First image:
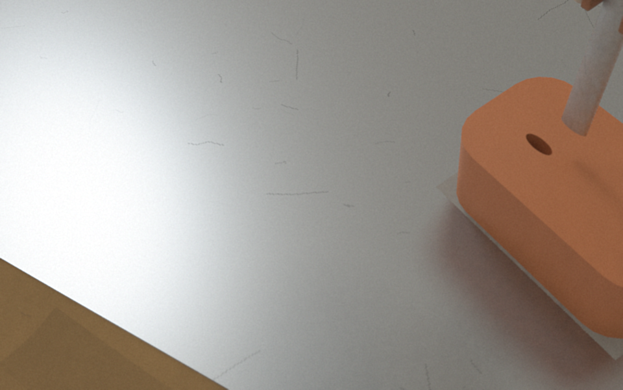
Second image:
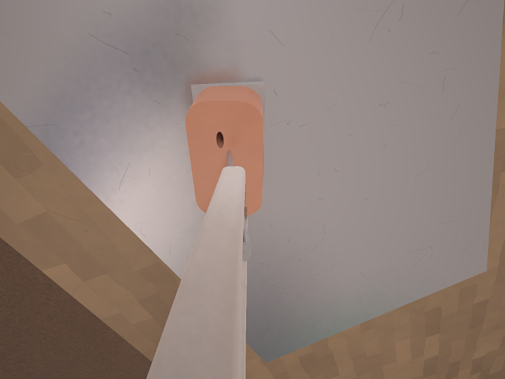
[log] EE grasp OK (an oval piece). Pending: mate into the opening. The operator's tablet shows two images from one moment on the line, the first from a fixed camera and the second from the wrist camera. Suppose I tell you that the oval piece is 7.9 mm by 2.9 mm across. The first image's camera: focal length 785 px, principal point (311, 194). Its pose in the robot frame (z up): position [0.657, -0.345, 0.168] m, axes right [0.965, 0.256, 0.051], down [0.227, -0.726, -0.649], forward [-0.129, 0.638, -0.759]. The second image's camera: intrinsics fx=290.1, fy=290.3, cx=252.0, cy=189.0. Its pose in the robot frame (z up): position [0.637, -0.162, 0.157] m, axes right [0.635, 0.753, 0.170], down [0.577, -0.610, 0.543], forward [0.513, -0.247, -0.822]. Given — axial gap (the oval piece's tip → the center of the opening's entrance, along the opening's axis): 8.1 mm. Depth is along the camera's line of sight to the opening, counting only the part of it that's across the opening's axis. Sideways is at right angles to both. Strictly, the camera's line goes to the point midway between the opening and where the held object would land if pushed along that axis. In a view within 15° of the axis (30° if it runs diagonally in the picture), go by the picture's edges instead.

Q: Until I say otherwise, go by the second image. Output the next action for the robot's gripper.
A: Tilt the oval piece's rear end 9 degrees left and 3 degrees away from the camera, pivoting on its tip. Shift the oval piece 6.1 mm left and 3.8 mm towards the camera. Then push it straight in.
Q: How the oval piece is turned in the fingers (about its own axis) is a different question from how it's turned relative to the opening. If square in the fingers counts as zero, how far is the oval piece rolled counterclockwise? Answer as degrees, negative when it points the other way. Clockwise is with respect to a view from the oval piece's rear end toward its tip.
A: -2
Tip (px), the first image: (573, 126)
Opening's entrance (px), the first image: (538, 144)
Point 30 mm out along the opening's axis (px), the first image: (557, 61)
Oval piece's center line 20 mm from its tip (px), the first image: (598, 62)
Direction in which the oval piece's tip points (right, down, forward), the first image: [-0.02, 0.65, 0.76]
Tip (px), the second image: (229, 157)
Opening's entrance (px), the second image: (220, 140)
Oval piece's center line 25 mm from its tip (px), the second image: (234, 185)
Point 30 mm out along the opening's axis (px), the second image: (211, 171)
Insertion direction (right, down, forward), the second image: [0.02, -0.55, 0.83]
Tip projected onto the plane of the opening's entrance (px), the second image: (230, 149)
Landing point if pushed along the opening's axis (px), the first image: (568, 146)
